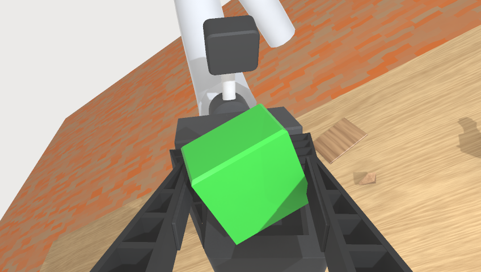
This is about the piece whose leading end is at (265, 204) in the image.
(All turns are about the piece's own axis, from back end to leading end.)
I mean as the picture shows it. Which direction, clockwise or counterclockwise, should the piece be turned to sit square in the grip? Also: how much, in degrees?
22° clockwise
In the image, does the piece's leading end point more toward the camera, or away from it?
away
